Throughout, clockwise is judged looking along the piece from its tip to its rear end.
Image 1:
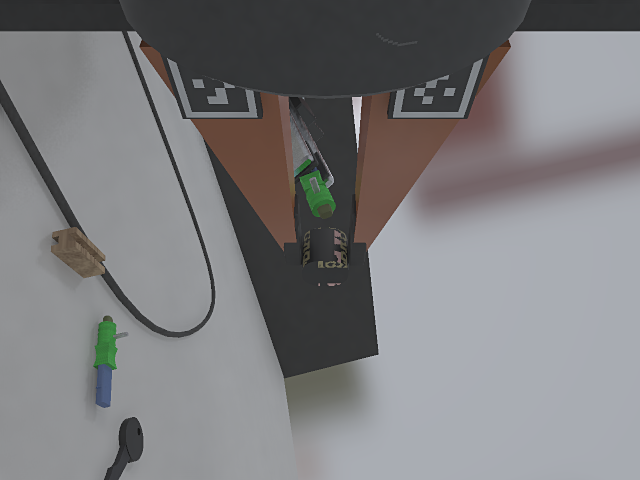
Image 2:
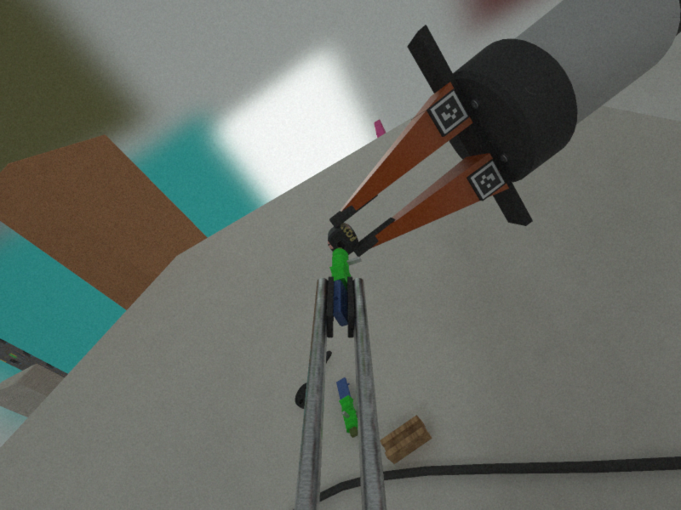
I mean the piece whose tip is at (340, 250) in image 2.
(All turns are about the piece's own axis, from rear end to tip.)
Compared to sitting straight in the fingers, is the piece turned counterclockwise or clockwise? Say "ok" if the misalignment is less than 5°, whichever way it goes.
clockwise
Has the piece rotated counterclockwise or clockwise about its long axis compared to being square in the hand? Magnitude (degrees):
clockwise, 23°
